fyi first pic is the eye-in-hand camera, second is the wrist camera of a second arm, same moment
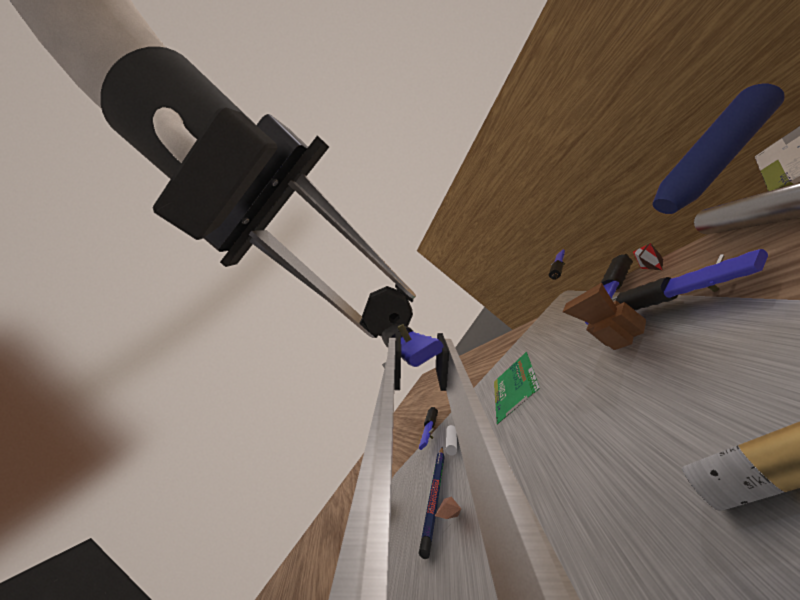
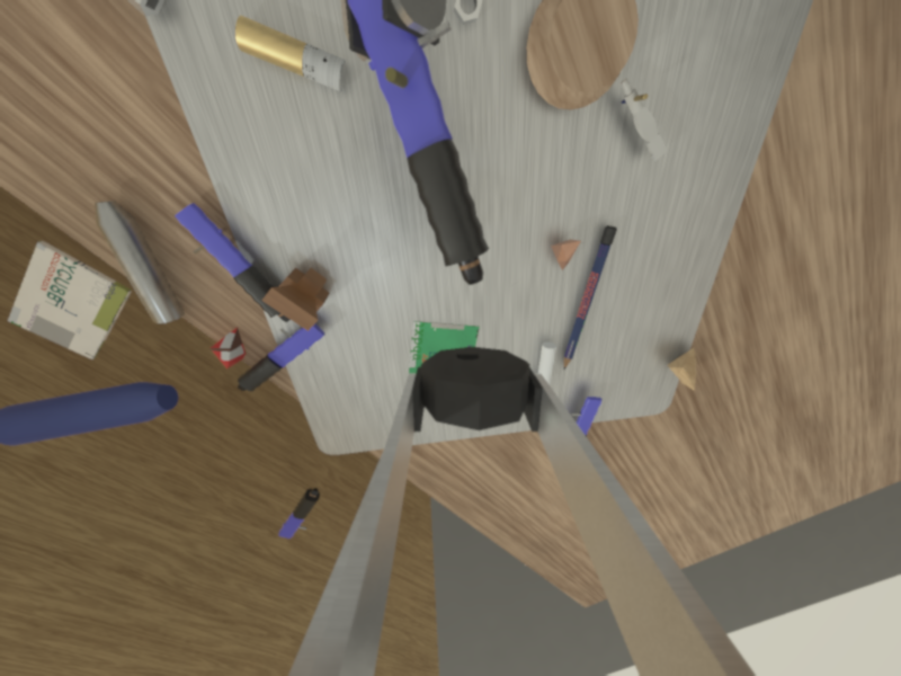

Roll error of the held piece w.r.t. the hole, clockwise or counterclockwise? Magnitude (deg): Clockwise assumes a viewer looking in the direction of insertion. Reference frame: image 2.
clockwise, 18°
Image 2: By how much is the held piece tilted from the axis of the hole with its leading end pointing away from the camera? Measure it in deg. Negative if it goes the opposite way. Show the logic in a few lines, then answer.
If it were straight, the held piece would be seen about 85° from end-on
It's seen about 78° from end-on
Its back end leans 85 - 78 = 7° closer to the camera, so its leading end points farther from the camera
So: 7
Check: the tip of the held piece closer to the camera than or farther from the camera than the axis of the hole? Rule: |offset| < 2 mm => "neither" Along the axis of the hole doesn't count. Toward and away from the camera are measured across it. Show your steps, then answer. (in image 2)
Image 2: leading end at x=475, y=282, hole at x=468, y=356
Image 1: leading end at x=392, y=335, hole at x=394, y=318
Let g be the gap along the axis, d the offset away from image 2's camera, and s the offset to the right in image 2
s ≈ 2.2 mm
In image 2 it looks 25.8 mm out along the axis: 0.95 g + 0.31 d = 25.8
In image 1 it looks -1.0 mm across the axis (right is positive): 0.71 d - 0.71 s = -1.0
Solving: g = 26.9 mm, d = 0.8 mm
So: neither
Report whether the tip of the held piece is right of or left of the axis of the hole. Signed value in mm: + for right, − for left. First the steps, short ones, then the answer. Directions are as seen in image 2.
Leading end at x=475, y=282, hole at x=468, y=356
Gap along the axis ≈ 26.9 mm
Pushed straight in, it lands at x=474, y=355
Its miss has a component of 6.0 px right
Scale that way ≈ 2.71 px/mm
Offset = 6.0 / 2.71 = 2.2 mm
So: 2.2
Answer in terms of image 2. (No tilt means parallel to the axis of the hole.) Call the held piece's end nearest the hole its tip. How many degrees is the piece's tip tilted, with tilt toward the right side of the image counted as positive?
20°
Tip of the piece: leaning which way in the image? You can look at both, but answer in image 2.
Right
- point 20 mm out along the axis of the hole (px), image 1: x=394, y=328
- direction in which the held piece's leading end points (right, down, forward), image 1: [-0.17, 0.03, 0.98]
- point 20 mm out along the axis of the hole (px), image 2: x=469, y=302
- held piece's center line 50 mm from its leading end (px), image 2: x=421, y=125
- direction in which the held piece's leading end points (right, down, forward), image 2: [0.35, 0.87, 0.34]
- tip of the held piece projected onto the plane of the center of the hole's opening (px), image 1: x=393, y=321
